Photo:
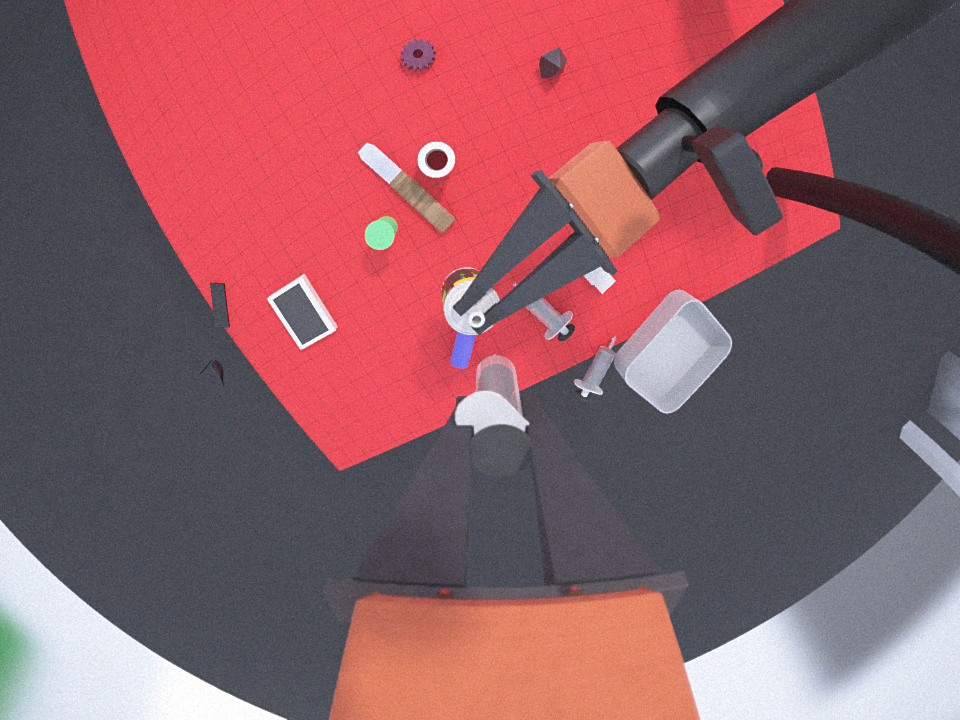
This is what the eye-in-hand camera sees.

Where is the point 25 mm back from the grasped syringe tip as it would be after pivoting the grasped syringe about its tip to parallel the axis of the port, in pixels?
(502, 375)
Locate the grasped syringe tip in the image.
(495, 357)
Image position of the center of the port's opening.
(476, 319)
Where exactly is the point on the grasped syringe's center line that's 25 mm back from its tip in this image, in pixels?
(496, 376)
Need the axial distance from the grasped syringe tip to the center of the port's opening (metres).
0.060
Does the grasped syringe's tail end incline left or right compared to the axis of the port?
Left
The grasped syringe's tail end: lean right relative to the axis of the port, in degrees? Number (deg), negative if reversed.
-7.4
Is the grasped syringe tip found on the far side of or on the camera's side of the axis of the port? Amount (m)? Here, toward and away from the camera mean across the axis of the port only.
0.006 m to the far side
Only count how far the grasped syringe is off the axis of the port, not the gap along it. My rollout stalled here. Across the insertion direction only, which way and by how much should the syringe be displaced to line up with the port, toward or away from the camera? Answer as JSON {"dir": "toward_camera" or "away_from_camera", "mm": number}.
{"dir": "toward_camera", "mm": 6}
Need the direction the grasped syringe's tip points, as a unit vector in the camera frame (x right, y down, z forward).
[0.01, -0.42, 0.91]
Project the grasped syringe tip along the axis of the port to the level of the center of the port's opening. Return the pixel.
(482, 325)
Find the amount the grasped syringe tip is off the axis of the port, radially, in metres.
0.006
